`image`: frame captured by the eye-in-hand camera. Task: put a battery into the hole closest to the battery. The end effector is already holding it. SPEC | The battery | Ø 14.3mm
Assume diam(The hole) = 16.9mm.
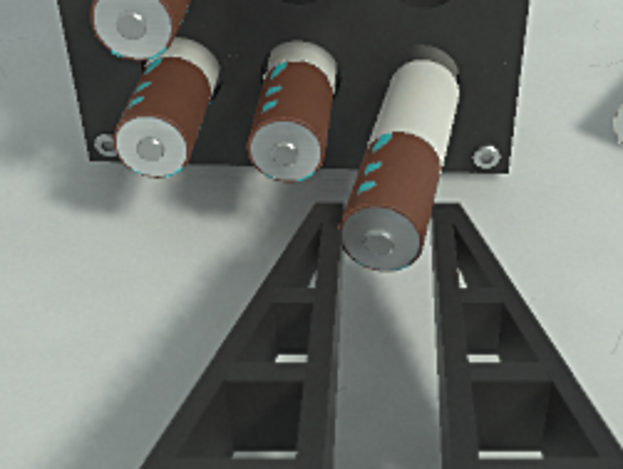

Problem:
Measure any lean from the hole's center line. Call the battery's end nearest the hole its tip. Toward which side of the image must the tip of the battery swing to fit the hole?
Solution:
Left
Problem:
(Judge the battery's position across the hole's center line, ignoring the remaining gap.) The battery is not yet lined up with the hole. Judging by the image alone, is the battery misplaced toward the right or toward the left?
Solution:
Toward the right
